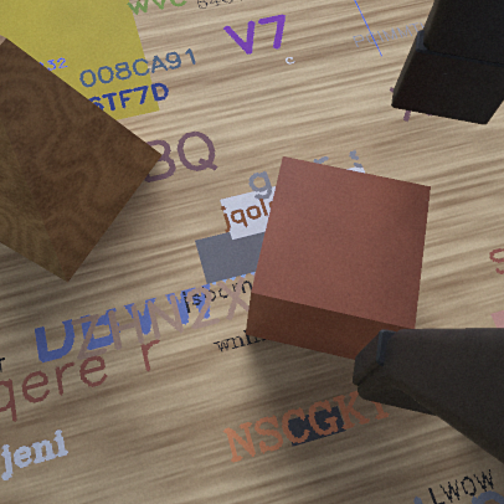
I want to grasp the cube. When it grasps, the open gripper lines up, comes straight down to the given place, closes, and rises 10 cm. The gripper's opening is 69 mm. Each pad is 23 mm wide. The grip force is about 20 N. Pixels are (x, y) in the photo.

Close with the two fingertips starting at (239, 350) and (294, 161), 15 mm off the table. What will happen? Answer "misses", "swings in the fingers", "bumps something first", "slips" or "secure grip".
secure grip
